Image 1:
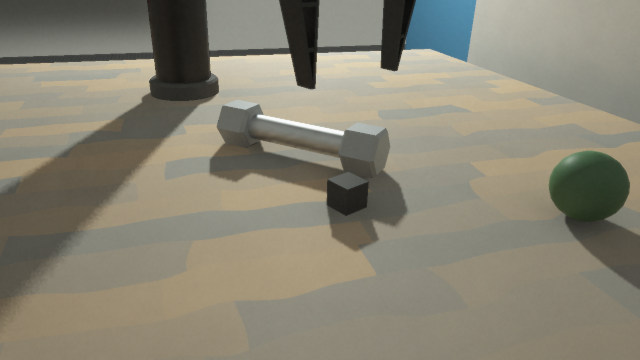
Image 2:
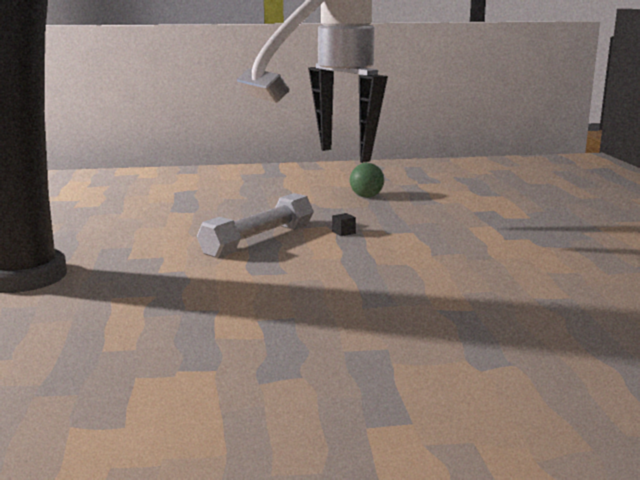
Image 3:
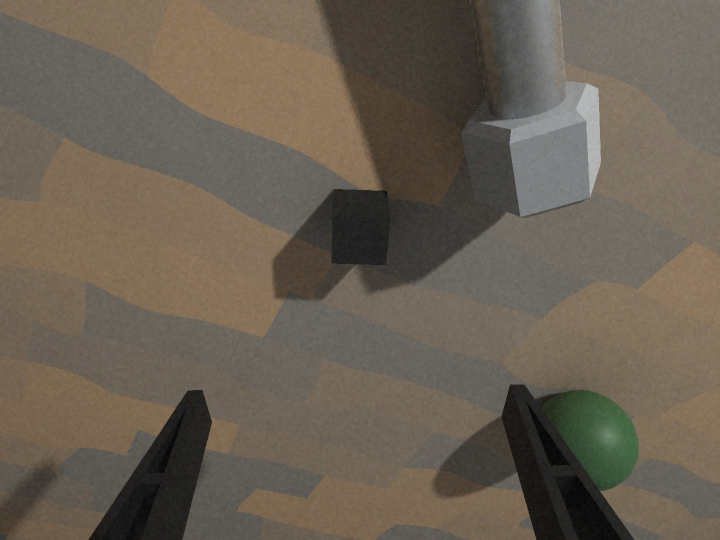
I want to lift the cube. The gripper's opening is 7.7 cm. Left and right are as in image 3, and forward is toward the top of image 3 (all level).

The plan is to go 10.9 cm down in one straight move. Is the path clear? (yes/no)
no
